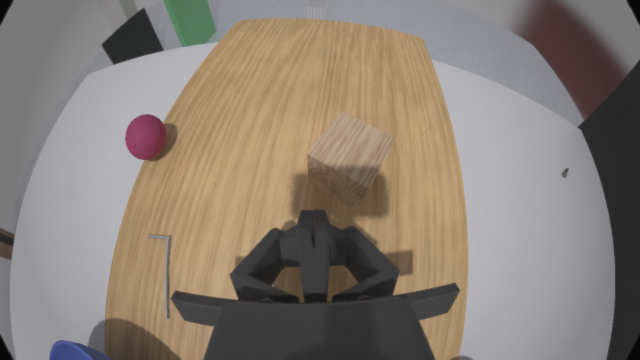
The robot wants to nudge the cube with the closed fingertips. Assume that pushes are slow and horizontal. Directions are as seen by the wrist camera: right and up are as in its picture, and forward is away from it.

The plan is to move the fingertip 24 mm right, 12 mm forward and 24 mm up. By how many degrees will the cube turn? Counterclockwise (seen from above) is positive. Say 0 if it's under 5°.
21

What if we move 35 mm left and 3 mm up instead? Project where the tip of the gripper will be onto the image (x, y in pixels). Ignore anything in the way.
(261, 218)
